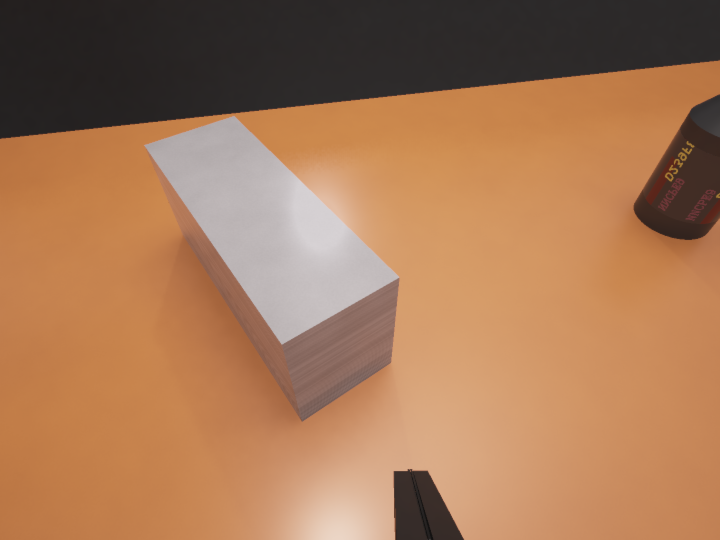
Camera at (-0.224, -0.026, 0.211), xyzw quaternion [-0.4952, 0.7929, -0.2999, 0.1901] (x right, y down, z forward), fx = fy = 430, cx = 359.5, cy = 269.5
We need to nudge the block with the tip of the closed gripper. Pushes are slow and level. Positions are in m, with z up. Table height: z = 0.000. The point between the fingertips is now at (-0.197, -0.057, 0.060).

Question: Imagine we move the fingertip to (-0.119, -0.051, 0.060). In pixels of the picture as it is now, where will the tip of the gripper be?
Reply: (304, 319)

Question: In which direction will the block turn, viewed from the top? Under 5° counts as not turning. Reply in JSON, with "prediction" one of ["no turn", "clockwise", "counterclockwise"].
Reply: {"prediction": "no turn"}
